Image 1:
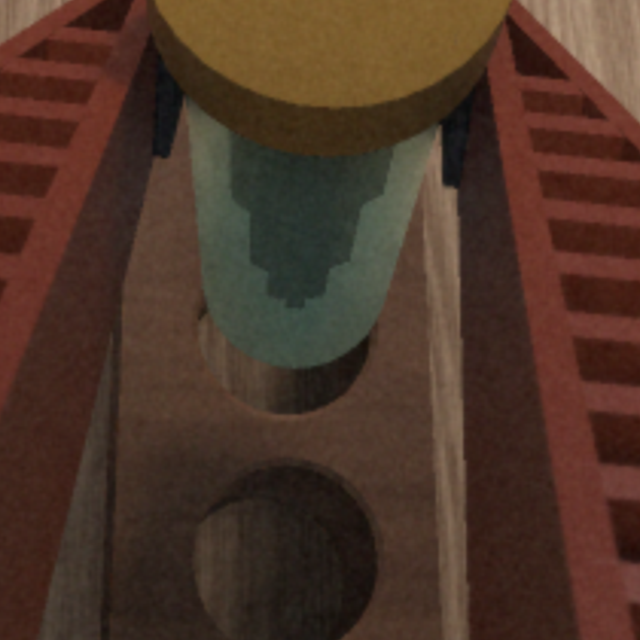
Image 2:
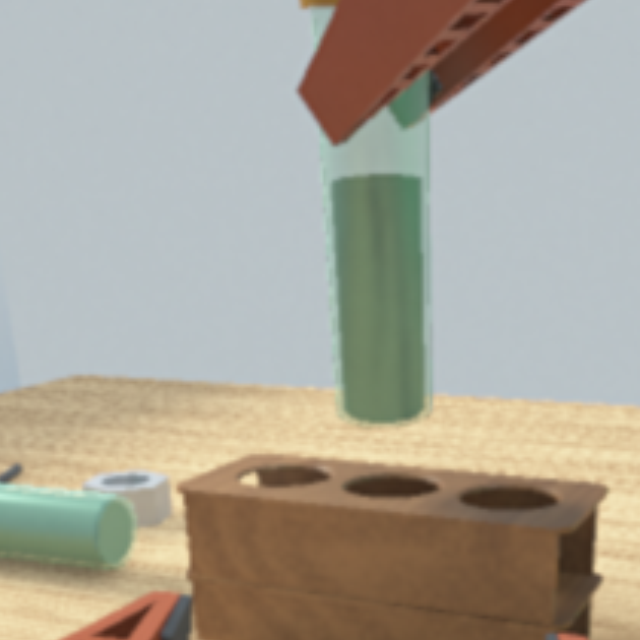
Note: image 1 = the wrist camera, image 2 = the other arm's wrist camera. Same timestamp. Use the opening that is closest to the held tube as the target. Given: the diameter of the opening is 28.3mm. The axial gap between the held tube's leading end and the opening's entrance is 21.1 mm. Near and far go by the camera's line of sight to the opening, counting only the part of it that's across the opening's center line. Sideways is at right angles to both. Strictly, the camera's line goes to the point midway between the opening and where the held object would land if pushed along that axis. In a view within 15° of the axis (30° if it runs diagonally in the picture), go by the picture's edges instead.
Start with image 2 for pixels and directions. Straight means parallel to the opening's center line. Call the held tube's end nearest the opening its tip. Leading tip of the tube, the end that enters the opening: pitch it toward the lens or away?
Toward the lens

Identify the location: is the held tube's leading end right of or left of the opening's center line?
Left

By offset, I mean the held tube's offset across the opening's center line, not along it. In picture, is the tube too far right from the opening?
No

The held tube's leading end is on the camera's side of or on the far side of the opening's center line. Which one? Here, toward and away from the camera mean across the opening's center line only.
Camera's side

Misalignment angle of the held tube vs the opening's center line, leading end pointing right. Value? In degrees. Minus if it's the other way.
1
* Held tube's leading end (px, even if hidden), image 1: (295, 278)
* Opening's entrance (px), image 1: (286, 326)
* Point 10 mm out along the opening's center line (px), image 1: (296, 308)
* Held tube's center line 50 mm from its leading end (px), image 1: (306, 166)
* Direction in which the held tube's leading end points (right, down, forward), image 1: [-0.07, 0.39, 0.92]
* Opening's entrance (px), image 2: (392, 485)
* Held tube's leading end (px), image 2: (384, 413)
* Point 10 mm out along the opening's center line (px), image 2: (392, 451)
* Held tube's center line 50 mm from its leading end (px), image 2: (377, 227)
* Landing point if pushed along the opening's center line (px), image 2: (386, 486)
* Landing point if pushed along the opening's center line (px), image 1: (273, 318)

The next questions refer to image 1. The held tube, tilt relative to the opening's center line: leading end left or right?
Right

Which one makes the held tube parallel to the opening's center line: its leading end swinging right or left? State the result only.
Left
